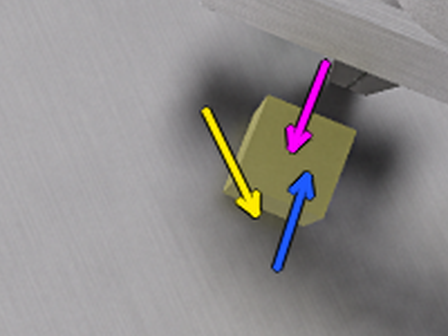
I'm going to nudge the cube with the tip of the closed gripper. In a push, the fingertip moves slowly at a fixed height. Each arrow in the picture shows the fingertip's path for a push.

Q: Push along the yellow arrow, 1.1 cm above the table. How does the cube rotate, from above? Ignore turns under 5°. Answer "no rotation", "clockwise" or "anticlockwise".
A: anticlockwise

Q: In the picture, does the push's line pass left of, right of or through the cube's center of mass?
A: Left of it

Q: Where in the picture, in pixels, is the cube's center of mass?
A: (286, 163)

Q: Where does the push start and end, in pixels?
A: From (206, 110) to (255, 213)
